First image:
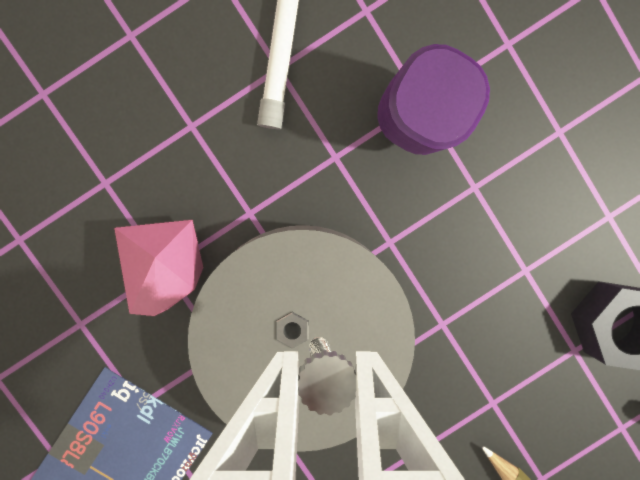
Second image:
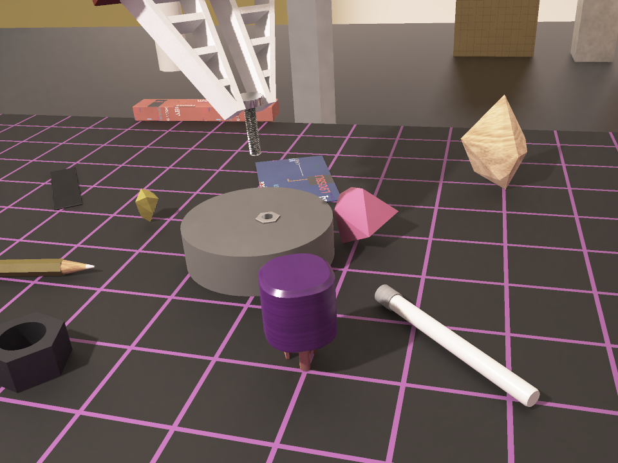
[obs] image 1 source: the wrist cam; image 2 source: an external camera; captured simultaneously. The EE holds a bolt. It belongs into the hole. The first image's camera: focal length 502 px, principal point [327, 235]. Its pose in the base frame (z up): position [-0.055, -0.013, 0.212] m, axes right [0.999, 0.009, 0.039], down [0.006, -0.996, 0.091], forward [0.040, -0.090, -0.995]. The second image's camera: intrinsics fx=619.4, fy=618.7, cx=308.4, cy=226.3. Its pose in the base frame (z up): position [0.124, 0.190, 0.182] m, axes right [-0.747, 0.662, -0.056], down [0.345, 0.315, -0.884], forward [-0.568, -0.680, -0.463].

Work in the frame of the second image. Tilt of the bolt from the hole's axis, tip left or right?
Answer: right
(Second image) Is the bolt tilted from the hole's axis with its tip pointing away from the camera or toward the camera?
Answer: away
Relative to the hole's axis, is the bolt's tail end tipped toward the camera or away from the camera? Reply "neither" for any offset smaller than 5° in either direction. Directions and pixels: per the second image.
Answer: neither
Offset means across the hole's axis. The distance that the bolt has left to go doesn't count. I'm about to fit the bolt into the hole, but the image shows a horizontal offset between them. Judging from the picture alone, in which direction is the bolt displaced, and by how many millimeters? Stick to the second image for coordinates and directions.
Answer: Left, 3.1 mm.
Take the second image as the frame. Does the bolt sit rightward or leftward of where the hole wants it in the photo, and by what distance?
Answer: Leftward, 3.1 mm
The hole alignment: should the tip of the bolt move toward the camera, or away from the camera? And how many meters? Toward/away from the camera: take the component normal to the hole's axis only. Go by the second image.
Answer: away, 0.0113 m
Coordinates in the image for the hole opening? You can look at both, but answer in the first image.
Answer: [292, 330]
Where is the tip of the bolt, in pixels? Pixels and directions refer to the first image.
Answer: [319, 346]
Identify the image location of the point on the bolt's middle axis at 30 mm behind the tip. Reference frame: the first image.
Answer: [327, 384]
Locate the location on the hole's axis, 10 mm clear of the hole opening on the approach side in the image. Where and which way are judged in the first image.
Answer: [291, 338]
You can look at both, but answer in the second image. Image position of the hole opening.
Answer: [267, 216]
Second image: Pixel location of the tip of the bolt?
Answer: [255, 153]
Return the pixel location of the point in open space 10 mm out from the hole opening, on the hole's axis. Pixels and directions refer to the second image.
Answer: [266, 200]
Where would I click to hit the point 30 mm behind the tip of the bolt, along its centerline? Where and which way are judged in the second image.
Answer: [248, 98]
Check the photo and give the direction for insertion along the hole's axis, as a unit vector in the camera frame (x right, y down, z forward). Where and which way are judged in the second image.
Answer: [0.06, 0.88, 0.46]
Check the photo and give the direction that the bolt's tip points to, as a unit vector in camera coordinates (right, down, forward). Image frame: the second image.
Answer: [0.08, 0.86, 0.50]
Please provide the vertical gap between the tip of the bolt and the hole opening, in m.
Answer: 0.0424 m
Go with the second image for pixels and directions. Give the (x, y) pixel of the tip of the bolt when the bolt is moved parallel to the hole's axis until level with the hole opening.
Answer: [262, 226]
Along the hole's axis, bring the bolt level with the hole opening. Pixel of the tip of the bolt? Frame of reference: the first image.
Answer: [316, 311]
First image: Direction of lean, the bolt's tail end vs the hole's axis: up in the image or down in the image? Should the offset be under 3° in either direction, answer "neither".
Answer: neither
